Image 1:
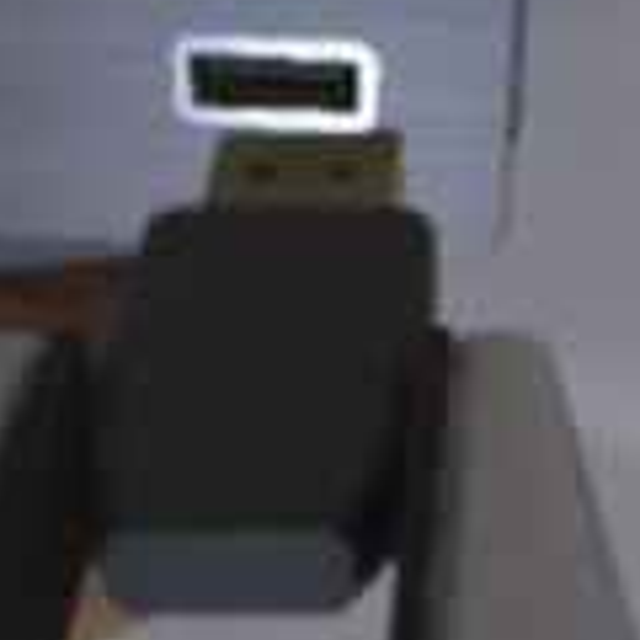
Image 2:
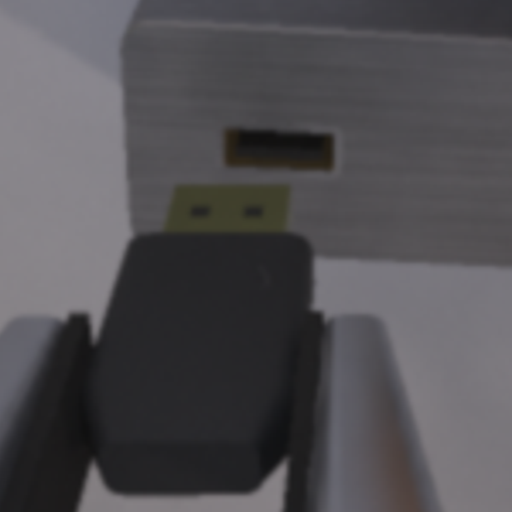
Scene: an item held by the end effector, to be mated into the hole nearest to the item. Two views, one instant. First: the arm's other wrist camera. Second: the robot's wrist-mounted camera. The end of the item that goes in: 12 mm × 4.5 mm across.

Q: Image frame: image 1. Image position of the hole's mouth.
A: (275, 83)
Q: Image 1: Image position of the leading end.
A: (313, 157)
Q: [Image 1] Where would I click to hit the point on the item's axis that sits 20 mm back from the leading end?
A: (277, 331)
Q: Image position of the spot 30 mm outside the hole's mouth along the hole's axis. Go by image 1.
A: (214, 327)
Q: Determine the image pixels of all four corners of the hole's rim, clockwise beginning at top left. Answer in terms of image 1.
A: (186, 48), (362, 57), (361, 117), (189, 108)
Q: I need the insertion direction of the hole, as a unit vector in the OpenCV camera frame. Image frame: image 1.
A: [0.01, -0.53, 0.85]
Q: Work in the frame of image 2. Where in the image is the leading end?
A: (234, 202)
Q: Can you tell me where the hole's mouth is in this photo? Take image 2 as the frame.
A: (278, 149)
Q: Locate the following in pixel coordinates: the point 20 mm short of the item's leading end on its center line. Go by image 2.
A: (211, 313)
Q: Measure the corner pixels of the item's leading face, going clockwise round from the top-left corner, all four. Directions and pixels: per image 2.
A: (174, 183), (291, 182), (293, 220), (178, 221)
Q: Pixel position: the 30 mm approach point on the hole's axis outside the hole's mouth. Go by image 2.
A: (254, 305)
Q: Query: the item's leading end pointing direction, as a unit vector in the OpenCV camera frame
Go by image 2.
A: [0.01, -0.53, 0.85]
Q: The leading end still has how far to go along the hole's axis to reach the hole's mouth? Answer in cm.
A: 1.1 cm
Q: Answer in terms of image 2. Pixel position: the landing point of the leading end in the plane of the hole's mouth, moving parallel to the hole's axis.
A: (244, 152)
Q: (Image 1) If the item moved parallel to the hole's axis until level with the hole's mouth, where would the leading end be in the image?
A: (328, 79)
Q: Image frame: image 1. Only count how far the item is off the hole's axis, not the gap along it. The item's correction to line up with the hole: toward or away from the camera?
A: Away
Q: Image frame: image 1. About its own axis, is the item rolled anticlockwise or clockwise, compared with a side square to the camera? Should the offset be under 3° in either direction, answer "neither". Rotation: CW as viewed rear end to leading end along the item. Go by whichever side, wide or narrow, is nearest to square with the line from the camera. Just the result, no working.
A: anticlockwise
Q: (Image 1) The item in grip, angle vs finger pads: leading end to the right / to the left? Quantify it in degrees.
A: 0°
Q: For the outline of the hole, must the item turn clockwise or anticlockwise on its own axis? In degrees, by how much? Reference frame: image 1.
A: 4° clockwise
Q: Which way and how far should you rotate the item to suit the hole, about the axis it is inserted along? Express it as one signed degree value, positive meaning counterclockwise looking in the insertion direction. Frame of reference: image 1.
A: -4°
